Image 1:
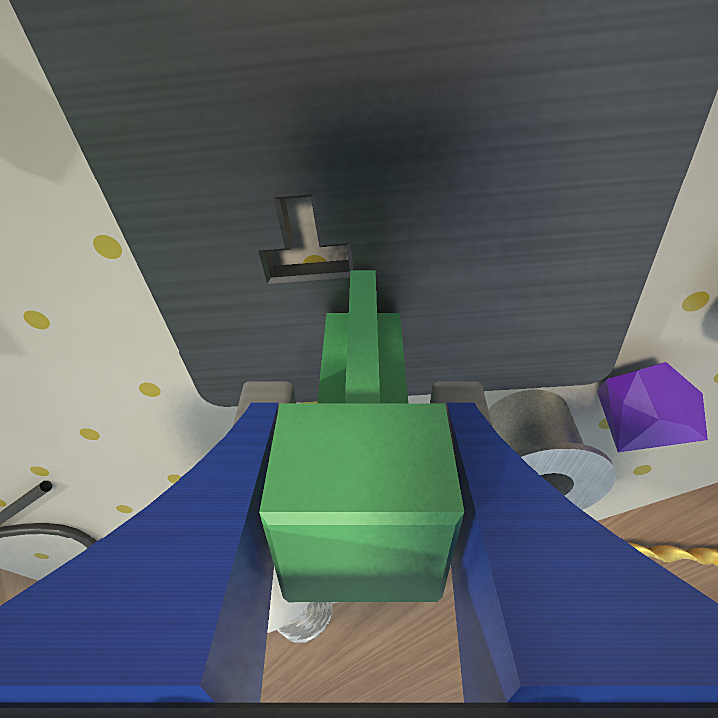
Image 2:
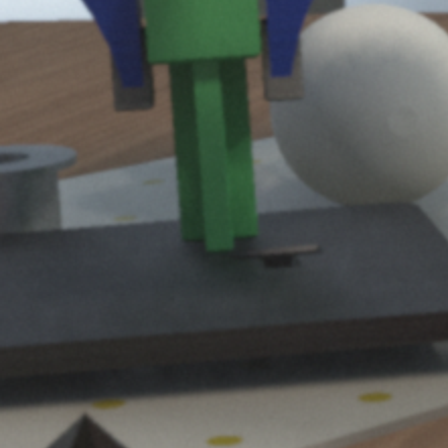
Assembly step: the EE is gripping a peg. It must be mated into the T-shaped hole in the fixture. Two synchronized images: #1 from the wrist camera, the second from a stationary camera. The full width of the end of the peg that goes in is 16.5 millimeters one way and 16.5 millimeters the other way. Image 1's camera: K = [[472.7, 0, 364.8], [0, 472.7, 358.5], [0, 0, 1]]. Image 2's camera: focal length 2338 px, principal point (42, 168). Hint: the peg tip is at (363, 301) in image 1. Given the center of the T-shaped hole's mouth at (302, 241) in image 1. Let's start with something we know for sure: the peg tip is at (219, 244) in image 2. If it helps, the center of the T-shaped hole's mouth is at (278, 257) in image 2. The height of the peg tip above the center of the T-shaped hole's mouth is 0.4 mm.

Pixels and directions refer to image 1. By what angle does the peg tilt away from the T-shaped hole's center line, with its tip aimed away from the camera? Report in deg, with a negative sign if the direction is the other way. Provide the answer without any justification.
2
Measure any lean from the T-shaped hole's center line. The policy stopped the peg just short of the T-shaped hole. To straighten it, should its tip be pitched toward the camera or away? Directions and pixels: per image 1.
Its tip should be pitched toward the camera.
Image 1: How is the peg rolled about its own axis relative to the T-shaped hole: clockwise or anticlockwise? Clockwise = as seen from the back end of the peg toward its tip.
clockwise
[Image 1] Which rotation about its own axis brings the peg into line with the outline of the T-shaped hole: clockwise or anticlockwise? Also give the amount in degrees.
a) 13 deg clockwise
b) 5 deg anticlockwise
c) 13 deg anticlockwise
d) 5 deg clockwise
b
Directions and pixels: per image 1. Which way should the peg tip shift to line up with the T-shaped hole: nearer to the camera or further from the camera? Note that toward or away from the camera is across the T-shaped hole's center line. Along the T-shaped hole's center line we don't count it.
nearer
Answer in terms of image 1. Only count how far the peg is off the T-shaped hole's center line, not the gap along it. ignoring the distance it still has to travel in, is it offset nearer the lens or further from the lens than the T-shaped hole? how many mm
further from the lens, 13.1 mm
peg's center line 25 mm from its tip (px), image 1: (362, 377)
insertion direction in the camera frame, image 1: [0.00, -0.68, 0.73]
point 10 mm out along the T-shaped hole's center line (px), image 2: (275, 210)
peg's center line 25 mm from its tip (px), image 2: (211, 130)
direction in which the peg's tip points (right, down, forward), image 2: [0.09, 0.97, 0.21]
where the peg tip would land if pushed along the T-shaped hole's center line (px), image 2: (220, 246)
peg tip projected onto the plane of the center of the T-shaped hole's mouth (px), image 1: (363, 299)
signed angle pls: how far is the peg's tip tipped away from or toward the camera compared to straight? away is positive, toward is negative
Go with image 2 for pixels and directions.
+2°
